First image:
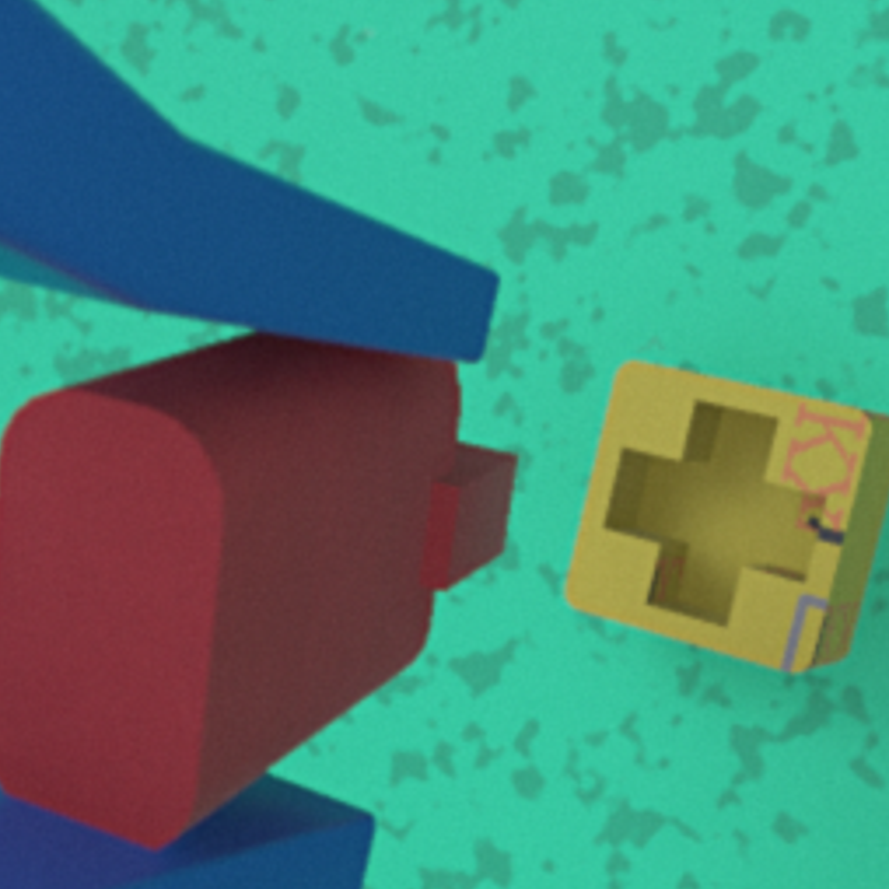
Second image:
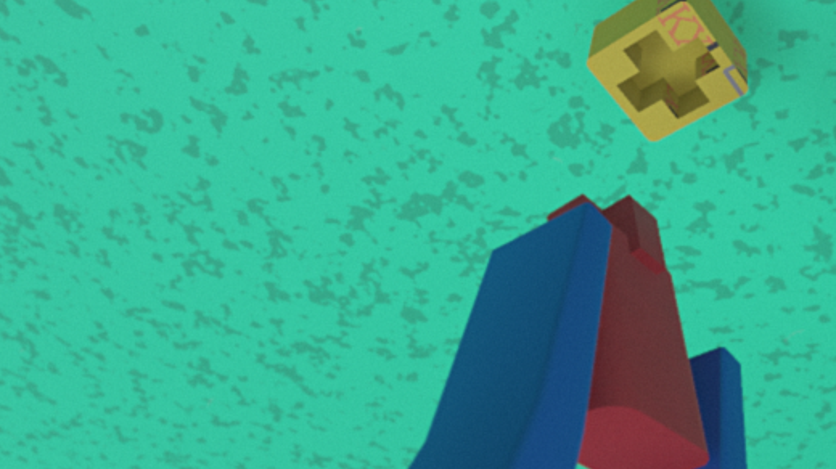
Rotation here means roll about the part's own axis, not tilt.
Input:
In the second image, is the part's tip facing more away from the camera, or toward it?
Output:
Away
